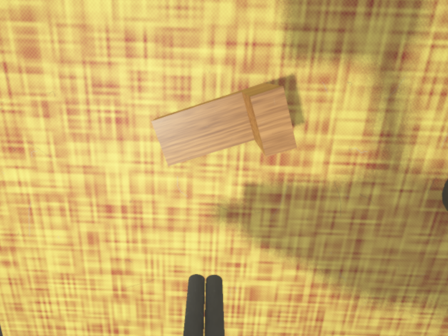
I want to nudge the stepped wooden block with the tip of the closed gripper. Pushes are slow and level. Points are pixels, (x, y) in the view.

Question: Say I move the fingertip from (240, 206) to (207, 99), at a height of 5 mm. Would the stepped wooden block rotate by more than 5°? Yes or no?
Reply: Yes
